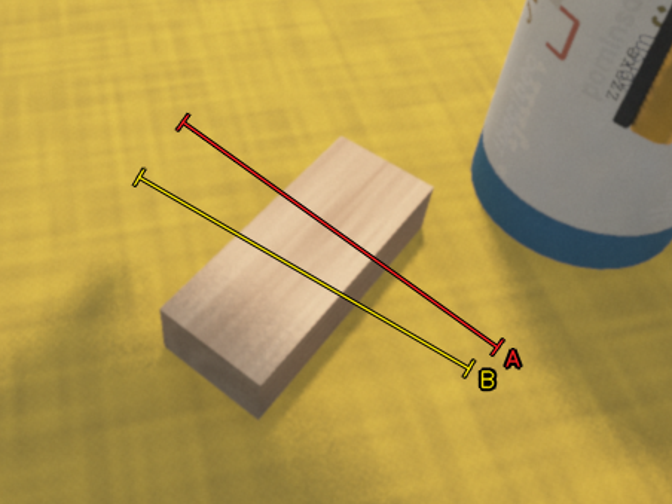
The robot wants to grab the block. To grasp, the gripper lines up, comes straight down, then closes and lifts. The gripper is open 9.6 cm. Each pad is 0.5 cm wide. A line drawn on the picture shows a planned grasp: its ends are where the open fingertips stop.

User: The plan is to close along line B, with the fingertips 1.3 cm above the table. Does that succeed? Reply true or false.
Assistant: true
